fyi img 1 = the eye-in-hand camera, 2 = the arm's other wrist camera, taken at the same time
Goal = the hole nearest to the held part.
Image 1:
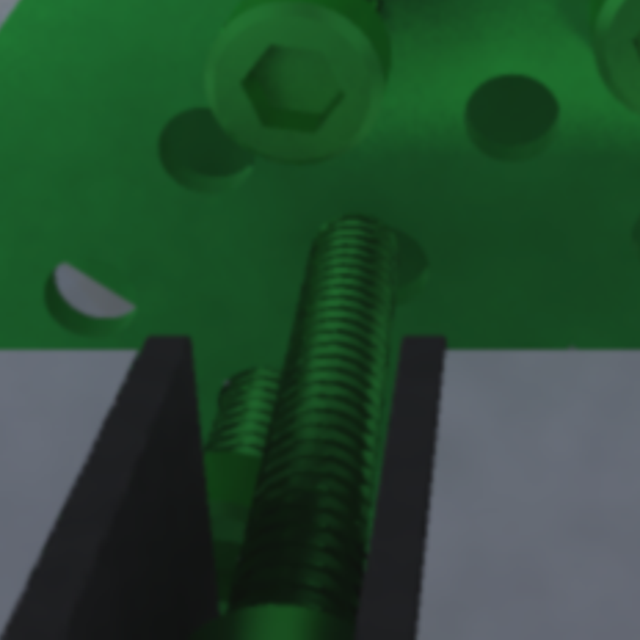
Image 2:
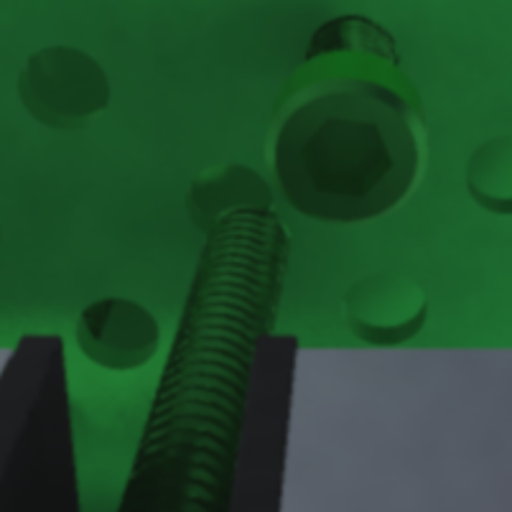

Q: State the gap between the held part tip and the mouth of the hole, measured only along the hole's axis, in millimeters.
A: 1 mm
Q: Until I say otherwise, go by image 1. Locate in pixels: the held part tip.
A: (356, 250)
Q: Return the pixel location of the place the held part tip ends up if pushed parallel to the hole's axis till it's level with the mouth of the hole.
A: (358, 240)
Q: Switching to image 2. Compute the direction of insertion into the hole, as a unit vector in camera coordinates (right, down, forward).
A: [0.01, -0.33, 0.94]
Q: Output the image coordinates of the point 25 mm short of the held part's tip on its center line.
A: (183, 490)
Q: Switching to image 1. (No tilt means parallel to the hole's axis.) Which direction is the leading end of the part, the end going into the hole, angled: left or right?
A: left
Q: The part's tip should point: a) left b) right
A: b
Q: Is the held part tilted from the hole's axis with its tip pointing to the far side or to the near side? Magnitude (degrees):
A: 0°
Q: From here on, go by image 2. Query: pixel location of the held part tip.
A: (250, 237)
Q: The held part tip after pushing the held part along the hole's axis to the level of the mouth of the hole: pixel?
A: (251, 229)
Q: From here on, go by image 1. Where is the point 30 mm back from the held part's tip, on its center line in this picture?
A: (293, 614)
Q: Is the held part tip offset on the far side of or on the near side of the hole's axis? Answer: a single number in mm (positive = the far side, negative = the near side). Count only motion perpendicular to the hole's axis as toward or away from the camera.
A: -2
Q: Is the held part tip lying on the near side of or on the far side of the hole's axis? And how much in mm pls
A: Near side, 2 mm
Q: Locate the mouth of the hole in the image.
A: (382, 268)
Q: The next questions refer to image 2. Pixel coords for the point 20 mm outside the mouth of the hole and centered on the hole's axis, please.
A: (185, 378)
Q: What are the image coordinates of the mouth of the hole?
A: (229, 202)
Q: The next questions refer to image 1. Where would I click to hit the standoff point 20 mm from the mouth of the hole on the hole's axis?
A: (343, 475)
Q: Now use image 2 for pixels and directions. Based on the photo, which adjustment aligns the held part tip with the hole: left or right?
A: Left
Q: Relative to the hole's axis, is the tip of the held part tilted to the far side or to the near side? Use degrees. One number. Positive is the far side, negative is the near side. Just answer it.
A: 0
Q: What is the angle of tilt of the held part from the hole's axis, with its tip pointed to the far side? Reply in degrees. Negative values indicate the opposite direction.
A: 0
